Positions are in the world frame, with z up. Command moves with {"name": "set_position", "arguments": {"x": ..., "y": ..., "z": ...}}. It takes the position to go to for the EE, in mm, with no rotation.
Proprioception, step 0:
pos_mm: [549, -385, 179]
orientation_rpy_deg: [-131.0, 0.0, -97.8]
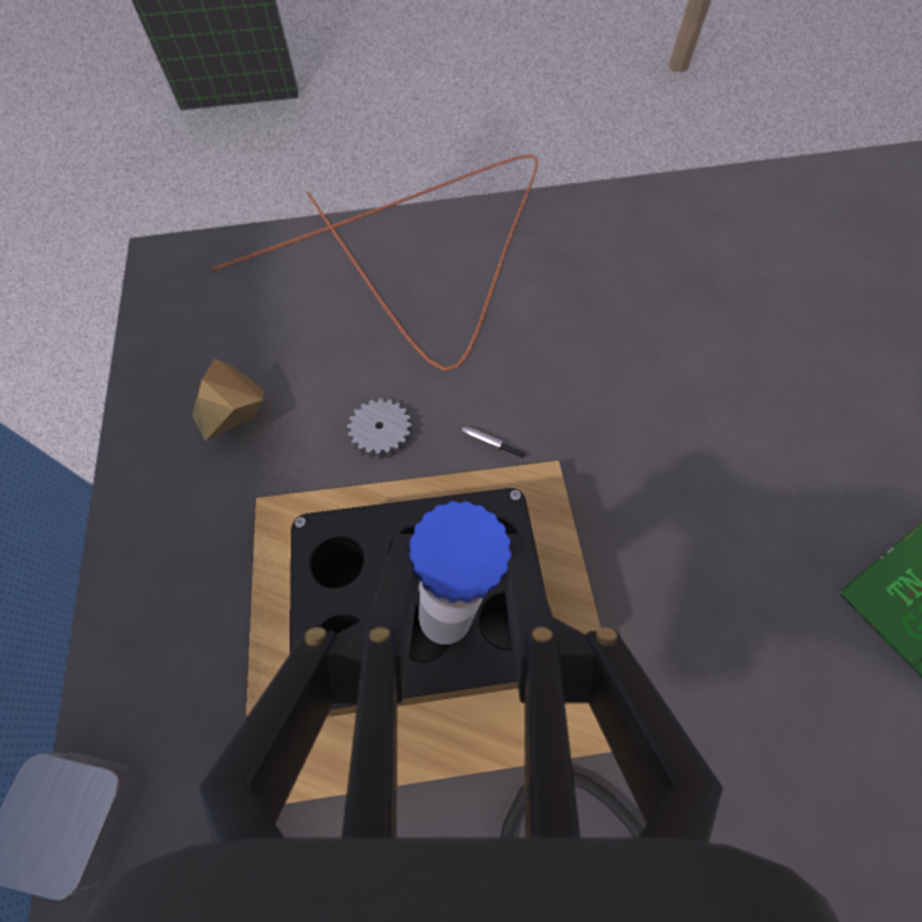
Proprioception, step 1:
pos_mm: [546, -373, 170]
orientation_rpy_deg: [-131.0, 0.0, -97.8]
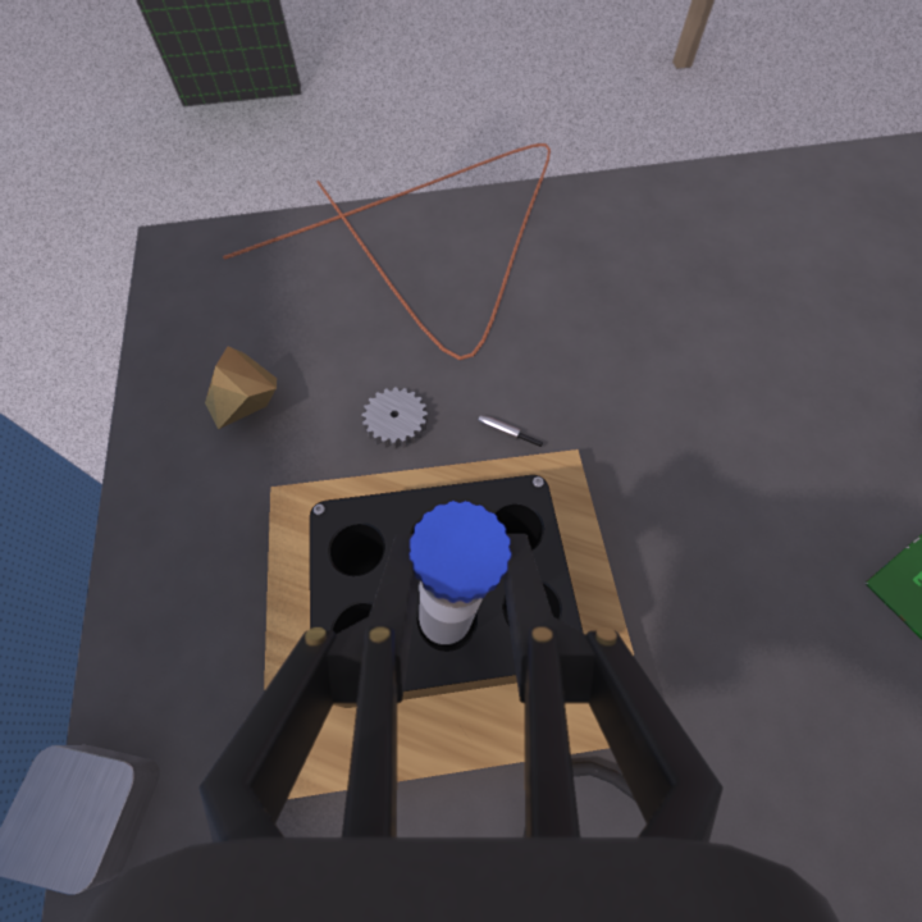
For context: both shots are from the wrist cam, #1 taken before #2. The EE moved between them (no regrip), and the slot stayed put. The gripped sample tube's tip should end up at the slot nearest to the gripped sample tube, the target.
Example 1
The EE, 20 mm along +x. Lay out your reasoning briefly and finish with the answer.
Now at [546, -373, 170]
Move by [20, 0, 0]
x: 546 + 20 = 566
y: -373 + 0 = -373
z: 170 + 0 = 170
Answer: {"name": "set_position", "arguments": {"x": 566, "y": -373, "z": 170}}

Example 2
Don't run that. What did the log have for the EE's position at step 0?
[549, -385, 179]
